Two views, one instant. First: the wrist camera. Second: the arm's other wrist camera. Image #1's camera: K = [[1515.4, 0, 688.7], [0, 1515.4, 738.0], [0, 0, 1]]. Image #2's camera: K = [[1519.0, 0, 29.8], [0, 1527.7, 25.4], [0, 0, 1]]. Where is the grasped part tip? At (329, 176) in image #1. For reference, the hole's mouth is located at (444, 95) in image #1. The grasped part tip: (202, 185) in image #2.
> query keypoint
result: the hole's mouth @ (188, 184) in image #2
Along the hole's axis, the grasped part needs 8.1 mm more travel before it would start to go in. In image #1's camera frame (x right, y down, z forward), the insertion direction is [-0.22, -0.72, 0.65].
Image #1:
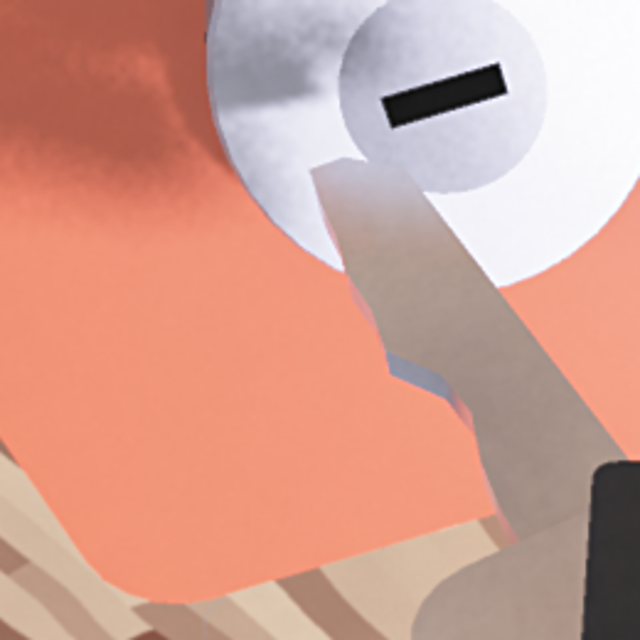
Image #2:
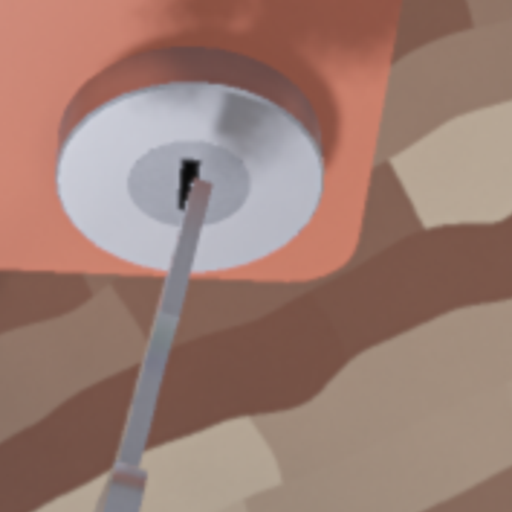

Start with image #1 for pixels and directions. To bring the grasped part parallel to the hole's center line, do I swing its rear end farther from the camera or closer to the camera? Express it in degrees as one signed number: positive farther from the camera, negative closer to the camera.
-11

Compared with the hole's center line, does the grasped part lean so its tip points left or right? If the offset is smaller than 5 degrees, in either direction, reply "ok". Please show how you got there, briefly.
Tip at (329, 176)
30 mm back along its center line: (557, 488)
If it were straight, that would be at (366, 460)
The difference has a component of 183.7 px right
At about 18.97 px/mm, that's 183.7 / 18.97 = 9.7 mm
Its rear end leans asin(9.7 / 30) = 19° that way, so its tip points left
Final answer: left

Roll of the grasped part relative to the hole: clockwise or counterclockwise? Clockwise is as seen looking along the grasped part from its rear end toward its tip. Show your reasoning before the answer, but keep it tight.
Across its tip, its midline runs from (311, 182) to (346, 169)
Matched to the hole, that would run from (312, 184) to (346, 167)
So it's rolled about 8° clockwise
Final answer: clockwise

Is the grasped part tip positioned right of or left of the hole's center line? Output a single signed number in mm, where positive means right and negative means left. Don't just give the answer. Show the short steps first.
Tip at (329, 176), hole at (444, 95)
Gap along the axis ≈ 8.1 mm
Pushed straight in, it lands at (321, 118)
Its miss has a component of 125.3 px left
Scale that way ≈ 14.94 px/mm
Offset = 125.3 / 14.94 = 8.4 mm
Final answer: -8.4

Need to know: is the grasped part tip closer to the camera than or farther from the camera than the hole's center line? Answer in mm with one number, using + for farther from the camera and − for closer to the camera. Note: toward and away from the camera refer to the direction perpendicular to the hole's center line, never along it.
0.4
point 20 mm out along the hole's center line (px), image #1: (482, 246)
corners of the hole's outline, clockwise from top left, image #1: (379, 97), (499, 61), (508, 93), (391, 128)
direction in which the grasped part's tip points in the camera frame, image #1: [-0.52, -0.73, 0.43]
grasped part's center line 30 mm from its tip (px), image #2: (129, 453)
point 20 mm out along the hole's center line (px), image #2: (190, 323)
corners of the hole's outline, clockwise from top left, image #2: (180, 158), (200, 159), (196, 210), (177, 209)
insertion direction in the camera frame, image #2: [0.07, -0.64, 0.76]
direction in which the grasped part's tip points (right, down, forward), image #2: [0.29, -0.81, 0.51]
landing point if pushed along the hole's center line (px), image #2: (201, 132)
